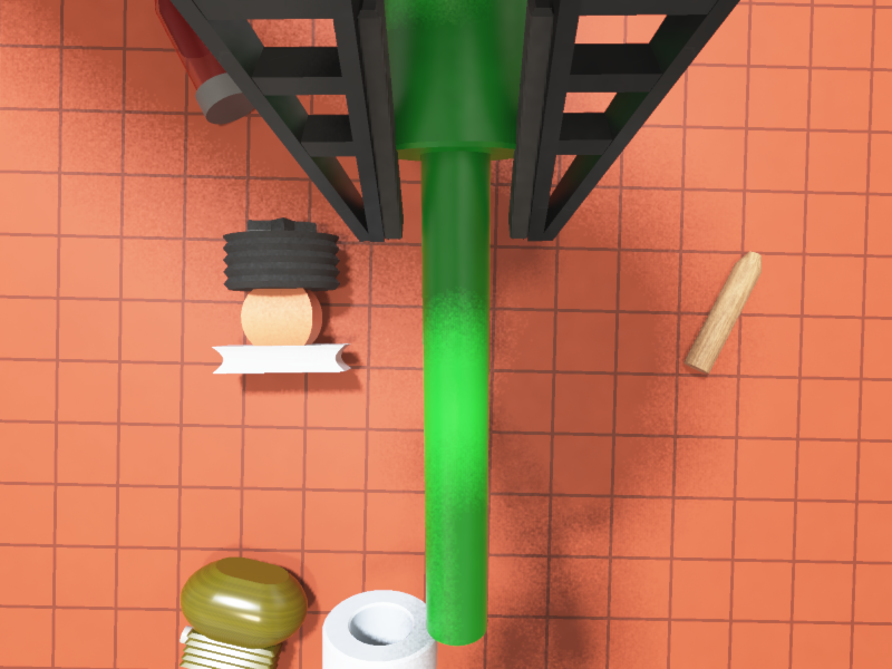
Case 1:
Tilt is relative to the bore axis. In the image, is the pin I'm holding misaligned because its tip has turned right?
Yes
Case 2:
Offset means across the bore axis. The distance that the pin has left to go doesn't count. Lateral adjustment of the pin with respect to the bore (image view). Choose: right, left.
Left
